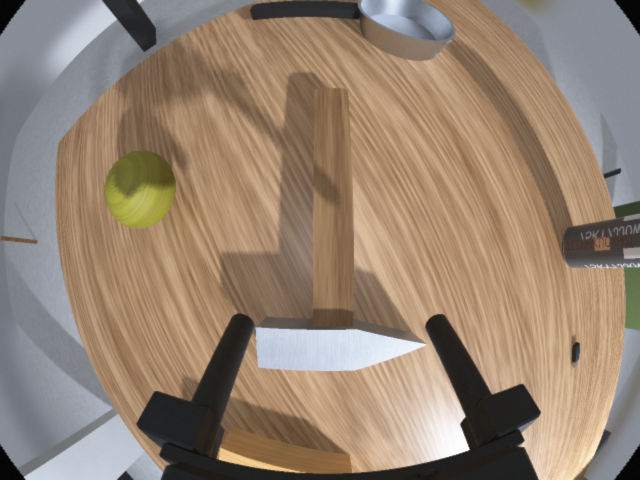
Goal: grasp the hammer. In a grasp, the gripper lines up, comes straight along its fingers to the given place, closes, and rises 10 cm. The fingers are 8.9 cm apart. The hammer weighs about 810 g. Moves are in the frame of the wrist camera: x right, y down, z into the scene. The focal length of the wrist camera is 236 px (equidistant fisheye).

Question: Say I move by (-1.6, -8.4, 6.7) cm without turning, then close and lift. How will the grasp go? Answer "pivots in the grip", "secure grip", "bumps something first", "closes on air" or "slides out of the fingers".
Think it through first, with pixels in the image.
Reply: Open fingertips: (258, 187) and (370, 188)
Their height above the table: 0.9 cm
Way in: clear.
The fingers overlap it by 1.9 cm from their tips.
Width at the pads: 2.8 cm
Once gripped, the pads press on it about 10° from head-on.
Weight: about 810 g
Center of mass: (327, 330)
That's more twist than the pads can resist.
Answer: pivots in the grip

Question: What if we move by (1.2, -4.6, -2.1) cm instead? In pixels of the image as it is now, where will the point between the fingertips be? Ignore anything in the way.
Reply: (378, 233)

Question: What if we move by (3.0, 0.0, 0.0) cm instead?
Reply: (399, 322)

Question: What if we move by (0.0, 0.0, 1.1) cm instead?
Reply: (340, 318)
